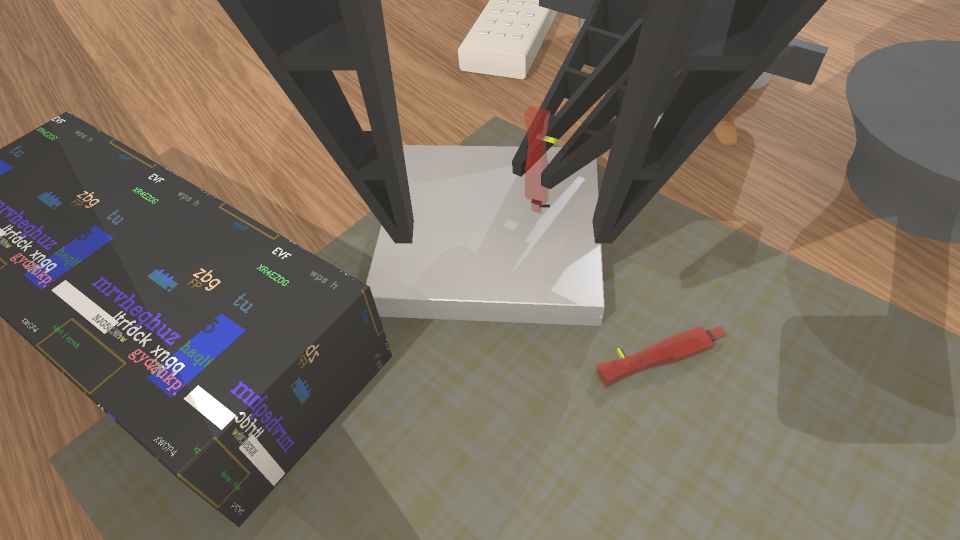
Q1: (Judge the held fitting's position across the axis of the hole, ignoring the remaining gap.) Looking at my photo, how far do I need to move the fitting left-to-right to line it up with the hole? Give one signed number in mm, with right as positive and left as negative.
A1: +3.0 mm
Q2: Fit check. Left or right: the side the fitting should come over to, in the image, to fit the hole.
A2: Right
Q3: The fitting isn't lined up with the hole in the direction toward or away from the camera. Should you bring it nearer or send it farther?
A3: Farther
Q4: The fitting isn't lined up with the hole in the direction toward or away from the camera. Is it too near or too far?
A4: Too near
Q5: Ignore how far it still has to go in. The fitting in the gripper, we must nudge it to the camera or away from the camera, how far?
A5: Away from the camera, 5.5 mm.
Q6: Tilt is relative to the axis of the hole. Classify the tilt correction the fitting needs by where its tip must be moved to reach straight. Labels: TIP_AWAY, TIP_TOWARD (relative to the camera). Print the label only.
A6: TIP_TOWARD
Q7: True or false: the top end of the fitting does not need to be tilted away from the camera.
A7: False
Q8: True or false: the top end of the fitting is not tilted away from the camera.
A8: True
